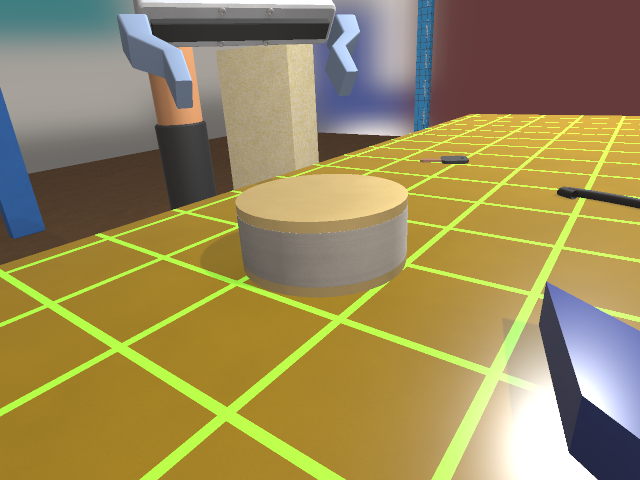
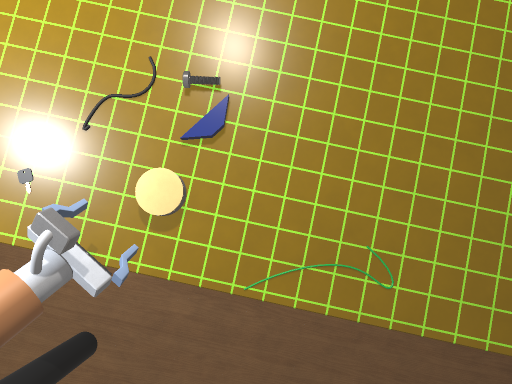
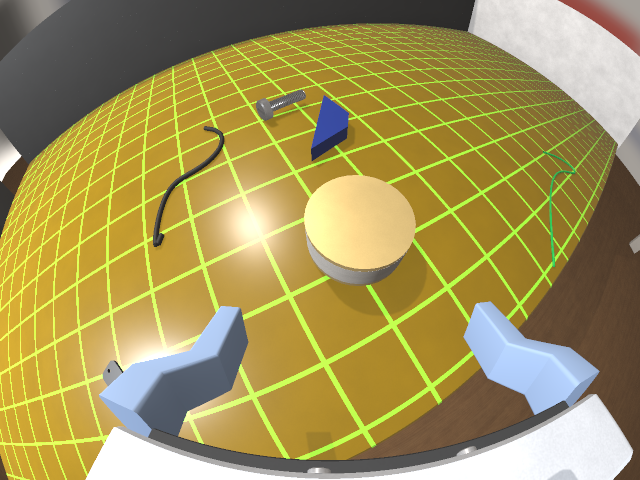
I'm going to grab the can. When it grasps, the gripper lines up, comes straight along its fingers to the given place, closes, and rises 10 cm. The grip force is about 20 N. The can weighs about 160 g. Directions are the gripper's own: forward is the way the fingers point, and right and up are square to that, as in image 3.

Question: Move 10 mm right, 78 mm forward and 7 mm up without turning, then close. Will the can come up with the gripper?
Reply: No.
